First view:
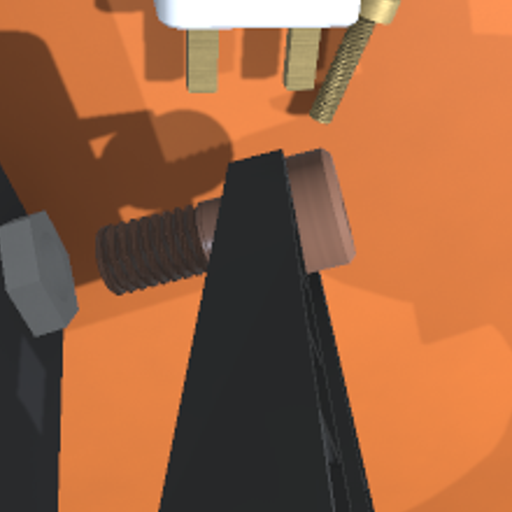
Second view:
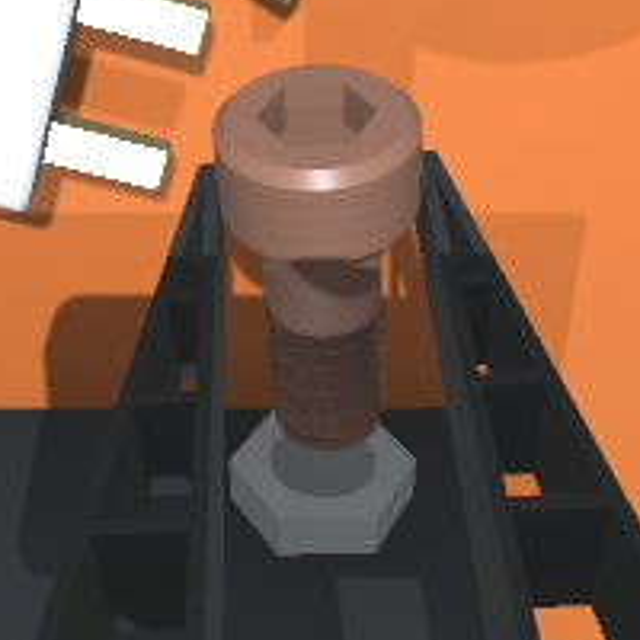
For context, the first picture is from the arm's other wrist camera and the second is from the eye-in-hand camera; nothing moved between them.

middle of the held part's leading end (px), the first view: [109, 261]
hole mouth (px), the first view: [55, 266]
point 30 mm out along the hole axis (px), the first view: [185, 227]
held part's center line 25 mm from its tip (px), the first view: [218, 234]
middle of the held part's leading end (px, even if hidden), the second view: [328, 410]
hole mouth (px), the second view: [323, 459]
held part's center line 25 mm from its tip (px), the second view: [323, 284]
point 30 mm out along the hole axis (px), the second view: [330, 295]
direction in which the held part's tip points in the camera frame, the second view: [0.05, 0.78, 0.62]
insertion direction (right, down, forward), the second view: [-0.02, 0.88, 0.48]
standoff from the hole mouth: 12 mm
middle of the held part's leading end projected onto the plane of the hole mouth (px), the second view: [325, 475]
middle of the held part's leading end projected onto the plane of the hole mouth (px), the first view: [55, 277]
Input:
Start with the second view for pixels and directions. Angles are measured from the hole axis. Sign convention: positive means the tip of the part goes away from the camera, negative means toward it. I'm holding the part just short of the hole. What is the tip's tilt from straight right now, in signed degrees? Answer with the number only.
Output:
10
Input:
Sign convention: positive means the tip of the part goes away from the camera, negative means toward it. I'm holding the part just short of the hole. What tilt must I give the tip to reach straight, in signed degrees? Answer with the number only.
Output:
-10
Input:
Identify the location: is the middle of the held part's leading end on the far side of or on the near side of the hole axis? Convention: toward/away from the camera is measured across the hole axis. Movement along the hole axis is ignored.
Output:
near side
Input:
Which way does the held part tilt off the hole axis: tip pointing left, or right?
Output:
right
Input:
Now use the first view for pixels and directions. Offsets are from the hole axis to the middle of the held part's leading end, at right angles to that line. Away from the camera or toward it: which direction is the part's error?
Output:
Toward the camera.
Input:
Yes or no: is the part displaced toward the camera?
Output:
Yes
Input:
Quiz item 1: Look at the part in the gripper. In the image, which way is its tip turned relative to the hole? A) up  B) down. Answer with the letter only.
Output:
A
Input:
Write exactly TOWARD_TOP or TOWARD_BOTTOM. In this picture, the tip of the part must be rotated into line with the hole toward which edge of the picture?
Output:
TOWARD_BOTTOM
